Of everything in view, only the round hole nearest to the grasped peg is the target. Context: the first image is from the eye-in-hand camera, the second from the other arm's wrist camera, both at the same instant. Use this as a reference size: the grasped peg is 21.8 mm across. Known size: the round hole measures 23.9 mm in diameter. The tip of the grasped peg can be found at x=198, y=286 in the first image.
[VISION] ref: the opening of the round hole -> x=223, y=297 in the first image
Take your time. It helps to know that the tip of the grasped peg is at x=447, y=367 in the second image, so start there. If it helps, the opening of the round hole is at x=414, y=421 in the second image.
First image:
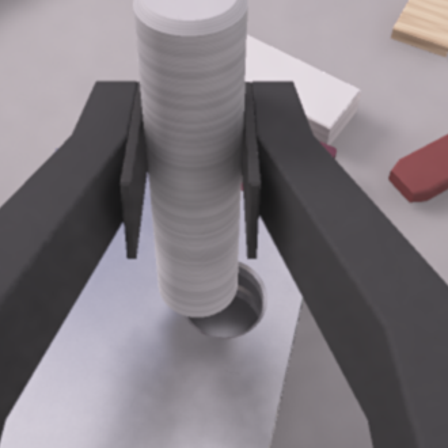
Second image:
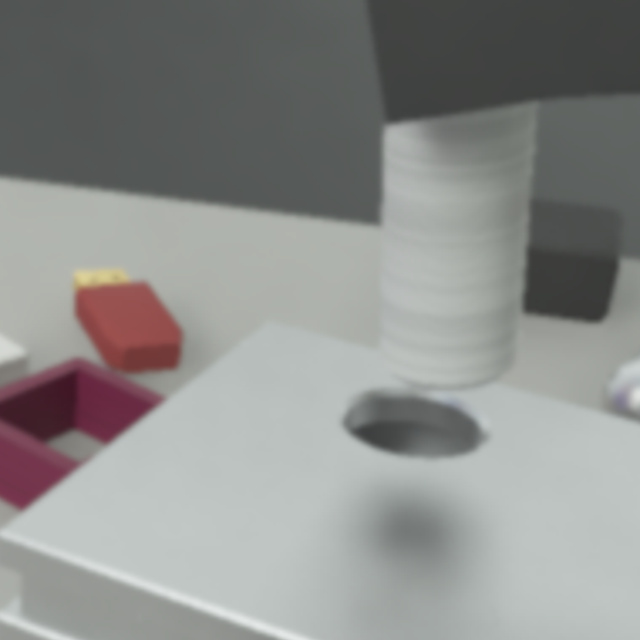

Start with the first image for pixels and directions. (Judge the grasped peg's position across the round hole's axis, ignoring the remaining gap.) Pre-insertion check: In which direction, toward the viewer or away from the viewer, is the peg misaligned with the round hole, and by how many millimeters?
Toward the viewer, 4.0 mm
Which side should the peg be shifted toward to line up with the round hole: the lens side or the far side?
the far side
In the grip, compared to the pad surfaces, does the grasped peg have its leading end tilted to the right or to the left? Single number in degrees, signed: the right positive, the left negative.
0
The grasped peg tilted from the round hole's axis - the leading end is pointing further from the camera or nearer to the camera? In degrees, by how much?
nearer, 7 deg
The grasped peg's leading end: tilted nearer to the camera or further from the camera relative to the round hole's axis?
nearer
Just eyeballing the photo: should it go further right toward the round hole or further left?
It should go further right.
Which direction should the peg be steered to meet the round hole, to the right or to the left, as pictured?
It should be steered to the right.
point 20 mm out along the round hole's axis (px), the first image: x=224, y=263
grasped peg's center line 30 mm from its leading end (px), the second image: x=456, y=185
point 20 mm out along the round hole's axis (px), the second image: x=433, y=312
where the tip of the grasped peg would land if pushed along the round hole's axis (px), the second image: x=433, y=445
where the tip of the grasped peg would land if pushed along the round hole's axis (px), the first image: x=198, y=309
